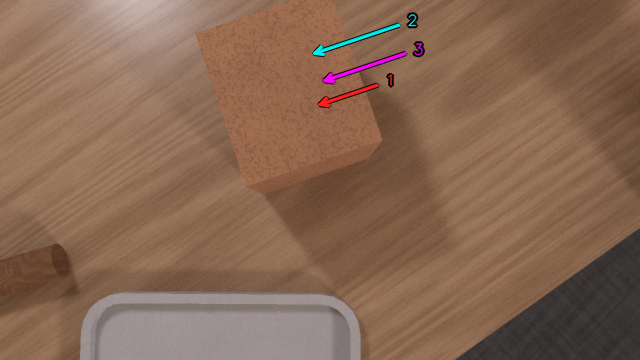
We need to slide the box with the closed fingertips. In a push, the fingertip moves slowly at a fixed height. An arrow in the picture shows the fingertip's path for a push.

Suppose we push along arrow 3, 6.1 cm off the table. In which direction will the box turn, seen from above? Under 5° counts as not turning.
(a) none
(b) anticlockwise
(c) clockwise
a
